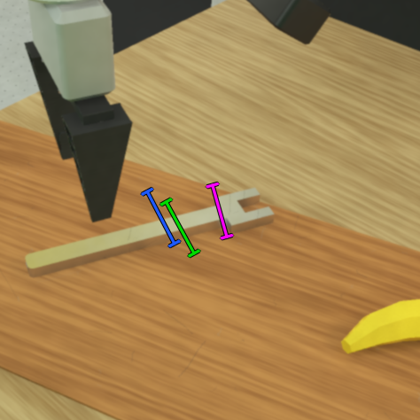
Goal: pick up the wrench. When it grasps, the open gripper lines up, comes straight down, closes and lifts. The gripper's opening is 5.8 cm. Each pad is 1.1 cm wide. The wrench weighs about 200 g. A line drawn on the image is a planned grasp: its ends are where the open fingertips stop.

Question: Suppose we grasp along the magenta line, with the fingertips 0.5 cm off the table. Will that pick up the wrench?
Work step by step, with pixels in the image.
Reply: Open fingertips: (212, 185) and (226, 236)
Way in: clear.
The fingers overlap it by 0.4 cm from their tips.
Width at the pads: 3.3 cm
Once gripped, the pads press on it about 5° from head-on.
Weight: about 200 g
Center of mass: (162, 231), 4.7 cm horizontally from the middle of where it's gripped
The pads can hold that.
Answer: Yes
